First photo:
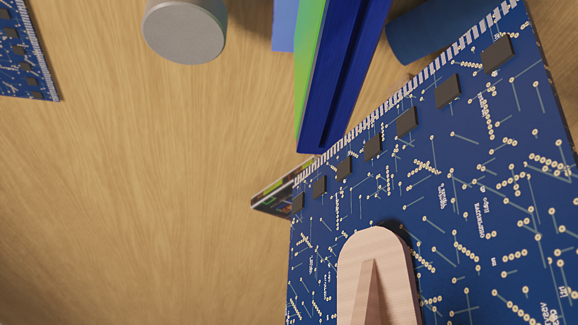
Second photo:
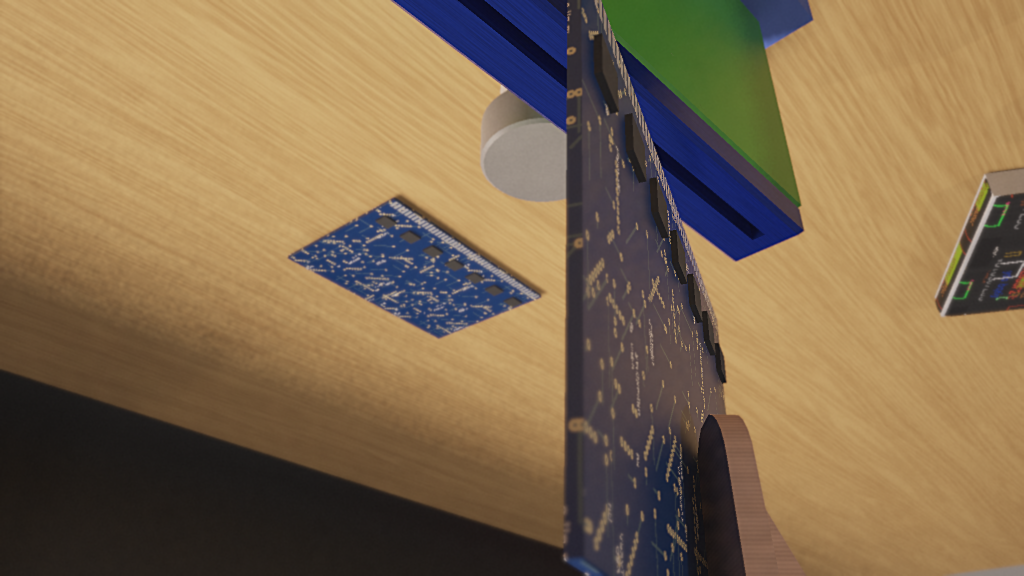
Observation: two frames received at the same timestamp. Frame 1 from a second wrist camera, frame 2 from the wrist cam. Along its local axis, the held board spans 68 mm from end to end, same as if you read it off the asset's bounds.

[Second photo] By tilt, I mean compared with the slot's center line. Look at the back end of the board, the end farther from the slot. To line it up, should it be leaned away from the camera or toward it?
Toward it

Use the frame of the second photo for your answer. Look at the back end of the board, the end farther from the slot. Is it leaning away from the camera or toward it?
Away

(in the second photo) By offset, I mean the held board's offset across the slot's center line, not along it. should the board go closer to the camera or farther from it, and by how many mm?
farther from the camera, 3.6 mm

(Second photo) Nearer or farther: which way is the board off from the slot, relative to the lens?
Nearer

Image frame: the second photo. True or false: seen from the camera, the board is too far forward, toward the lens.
True

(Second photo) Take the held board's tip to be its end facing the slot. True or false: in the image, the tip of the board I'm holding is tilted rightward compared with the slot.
True

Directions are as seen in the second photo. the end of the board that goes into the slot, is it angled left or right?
right

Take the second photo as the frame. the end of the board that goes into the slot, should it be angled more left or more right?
left

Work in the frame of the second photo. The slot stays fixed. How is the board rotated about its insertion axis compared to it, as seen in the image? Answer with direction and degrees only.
clockwise 23 degrees

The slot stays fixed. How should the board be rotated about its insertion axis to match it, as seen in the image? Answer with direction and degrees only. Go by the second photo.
counterclockwise 23 degrees

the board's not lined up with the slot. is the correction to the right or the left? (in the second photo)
to the left

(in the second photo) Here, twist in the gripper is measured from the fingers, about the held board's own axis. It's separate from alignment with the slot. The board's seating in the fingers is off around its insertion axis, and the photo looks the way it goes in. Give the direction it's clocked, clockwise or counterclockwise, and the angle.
counterclockwise, 21°
